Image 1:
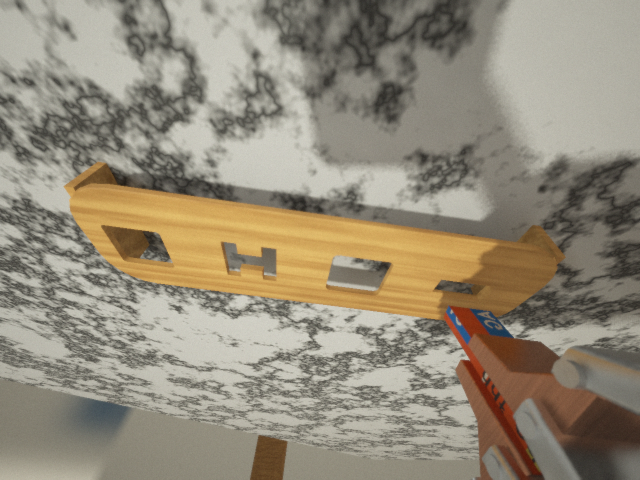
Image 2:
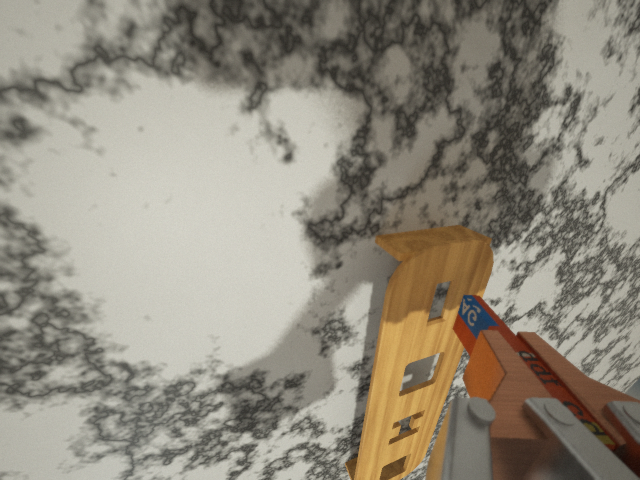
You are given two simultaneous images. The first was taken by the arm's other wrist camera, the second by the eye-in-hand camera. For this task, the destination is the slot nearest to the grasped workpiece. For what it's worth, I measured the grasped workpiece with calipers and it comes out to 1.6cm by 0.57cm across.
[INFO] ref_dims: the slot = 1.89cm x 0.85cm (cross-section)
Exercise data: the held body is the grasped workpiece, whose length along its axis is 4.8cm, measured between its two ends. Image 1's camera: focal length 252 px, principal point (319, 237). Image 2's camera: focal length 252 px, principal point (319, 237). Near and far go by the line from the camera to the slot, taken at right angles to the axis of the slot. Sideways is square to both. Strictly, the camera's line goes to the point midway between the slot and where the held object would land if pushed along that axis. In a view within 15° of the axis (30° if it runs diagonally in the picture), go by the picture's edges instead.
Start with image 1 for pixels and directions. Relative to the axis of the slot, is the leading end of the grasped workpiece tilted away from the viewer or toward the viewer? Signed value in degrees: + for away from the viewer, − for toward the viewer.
17
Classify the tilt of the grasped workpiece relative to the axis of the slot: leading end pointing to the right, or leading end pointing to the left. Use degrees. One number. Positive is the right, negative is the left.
-13
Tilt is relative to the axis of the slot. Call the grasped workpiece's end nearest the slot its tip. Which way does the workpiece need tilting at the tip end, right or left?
Right
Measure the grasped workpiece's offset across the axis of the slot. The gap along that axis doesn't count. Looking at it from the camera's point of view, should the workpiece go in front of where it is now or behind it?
front
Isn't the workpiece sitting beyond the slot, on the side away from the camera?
Yes
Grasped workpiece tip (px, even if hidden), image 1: (466, 313)
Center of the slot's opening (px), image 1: (461, 291)
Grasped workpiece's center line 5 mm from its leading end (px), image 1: (473, 322)
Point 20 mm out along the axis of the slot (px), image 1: (480, 342)
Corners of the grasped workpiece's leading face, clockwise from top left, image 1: (448, 306), (487, 311), (482, 320), (444, 315)
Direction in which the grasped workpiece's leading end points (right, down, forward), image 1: [0.02, -0.40, 0.92]
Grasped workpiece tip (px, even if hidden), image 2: (464, 311)
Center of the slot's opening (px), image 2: (441, 303)
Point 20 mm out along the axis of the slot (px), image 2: (487, 340)
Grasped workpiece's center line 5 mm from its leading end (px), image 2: (471, 321)
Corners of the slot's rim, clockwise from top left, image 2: (438, 285), (456, 281), (444, 319), (428, 324)
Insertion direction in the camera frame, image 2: [-0.35, -0.39, 0.85]
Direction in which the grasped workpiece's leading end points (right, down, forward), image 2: [0.02, -0.40, 0.92]
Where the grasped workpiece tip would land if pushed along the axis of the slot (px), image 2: (448, 299)
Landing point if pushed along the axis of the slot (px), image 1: (459, 295)
